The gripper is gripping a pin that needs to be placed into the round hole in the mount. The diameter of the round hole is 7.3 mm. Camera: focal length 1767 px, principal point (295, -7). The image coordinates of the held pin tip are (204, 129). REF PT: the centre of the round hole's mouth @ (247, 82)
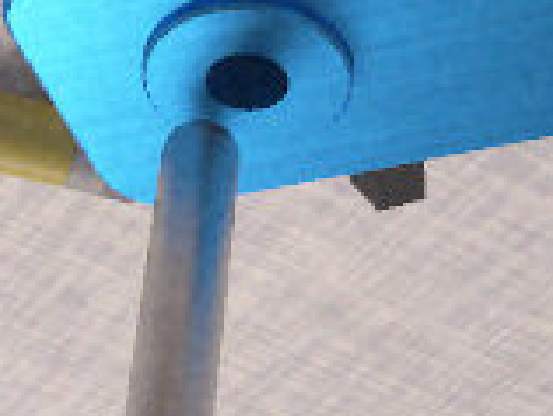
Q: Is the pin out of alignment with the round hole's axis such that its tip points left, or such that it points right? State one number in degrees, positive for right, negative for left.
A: 1
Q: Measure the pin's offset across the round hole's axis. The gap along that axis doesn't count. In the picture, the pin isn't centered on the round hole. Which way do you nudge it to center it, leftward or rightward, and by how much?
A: Rightward, 3 mm
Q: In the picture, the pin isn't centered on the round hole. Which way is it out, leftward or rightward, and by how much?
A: Leftward, 3 mm
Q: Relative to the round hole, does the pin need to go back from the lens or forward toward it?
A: Forward toward the lens, 5 mm.
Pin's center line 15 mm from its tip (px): (187, 265)
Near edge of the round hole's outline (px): (249, 53)
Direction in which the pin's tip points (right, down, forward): [0.05, -0.69, 0.72]
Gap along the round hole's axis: 1 mm
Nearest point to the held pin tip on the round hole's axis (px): (246, 93)
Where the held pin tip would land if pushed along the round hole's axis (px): (205, 118)
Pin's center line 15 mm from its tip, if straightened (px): (190, 265)
